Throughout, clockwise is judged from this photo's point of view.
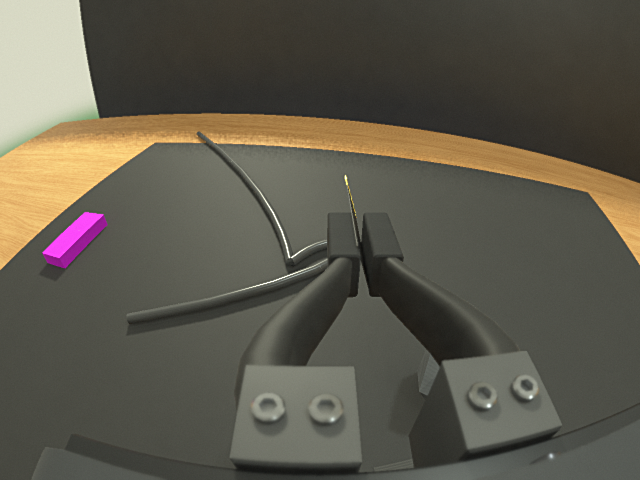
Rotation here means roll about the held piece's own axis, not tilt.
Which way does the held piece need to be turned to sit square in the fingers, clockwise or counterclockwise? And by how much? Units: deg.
16° clockwise

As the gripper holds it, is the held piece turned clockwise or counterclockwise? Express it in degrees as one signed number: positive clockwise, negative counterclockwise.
-16
